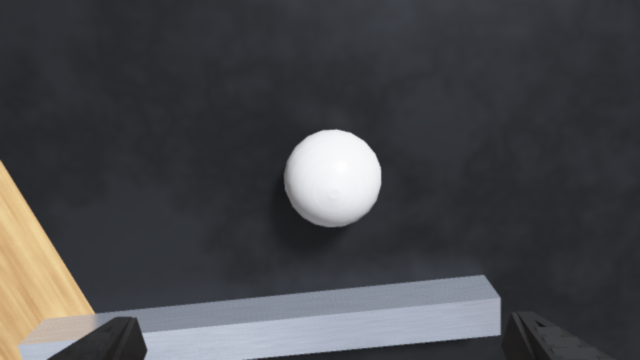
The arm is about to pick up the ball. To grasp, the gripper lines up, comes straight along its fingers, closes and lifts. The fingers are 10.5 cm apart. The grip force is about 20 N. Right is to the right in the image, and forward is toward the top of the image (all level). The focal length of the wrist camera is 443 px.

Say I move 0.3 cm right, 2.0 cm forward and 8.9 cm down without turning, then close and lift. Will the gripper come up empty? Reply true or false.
false
